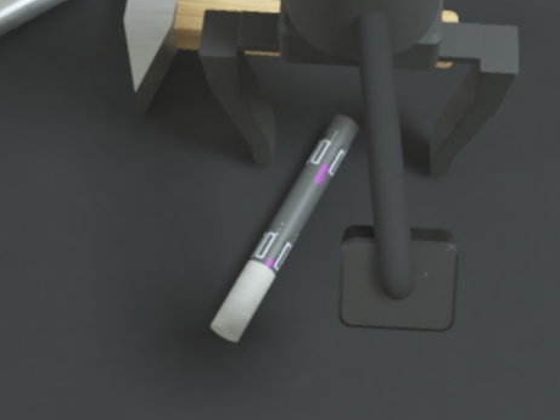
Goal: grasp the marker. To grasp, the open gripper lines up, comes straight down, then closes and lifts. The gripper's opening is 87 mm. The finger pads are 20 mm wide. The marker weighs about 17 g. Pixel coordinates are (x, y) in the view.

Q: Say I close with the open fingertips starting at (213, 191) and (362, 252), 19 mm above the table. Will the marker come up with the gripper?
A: No
